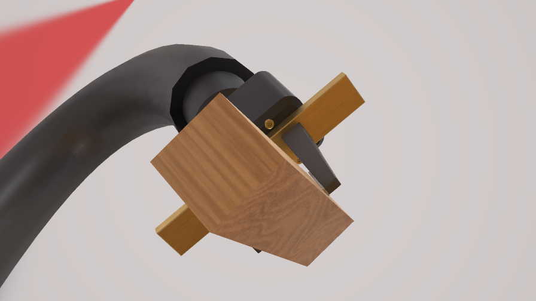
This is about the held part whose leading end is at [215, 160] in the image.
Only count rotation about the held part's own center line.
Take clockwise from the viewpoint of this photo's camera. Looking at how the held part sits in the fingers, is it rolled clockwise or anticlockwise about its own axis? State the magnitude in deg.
Anticlockwise, 4.1 degrees
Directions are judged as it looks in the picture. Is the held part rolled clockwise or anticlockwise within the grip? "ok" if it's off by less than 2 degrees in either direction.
Anticlockwise
